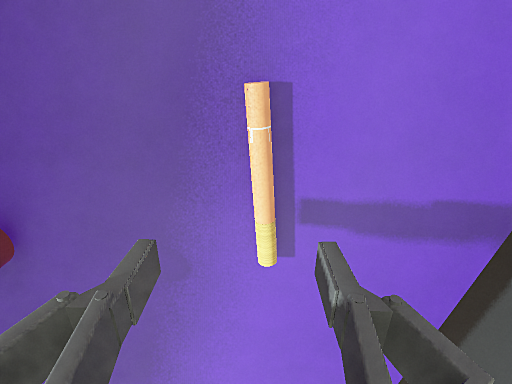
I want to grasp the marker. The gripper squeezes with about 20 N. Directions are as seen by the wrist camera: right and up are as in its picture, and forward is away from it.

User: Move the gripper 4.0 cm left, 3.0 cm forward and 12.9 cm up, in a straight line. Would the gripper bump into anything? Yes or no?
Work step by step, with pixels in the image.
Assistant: Path of the gripper's tip: (237, 257) to (180, 52)
Height above the table: 7.2 cm to -0.9 cm
After 9.8 cm, a finger hits the marker at (264, 122).
Answer: Yes

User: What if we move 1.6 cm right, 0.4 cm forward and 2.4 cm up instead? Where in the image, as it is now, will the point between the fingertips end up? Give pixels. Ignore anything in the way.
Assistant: (265, 213)

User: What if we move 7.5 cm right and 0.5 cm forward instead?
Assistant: (367, 255)
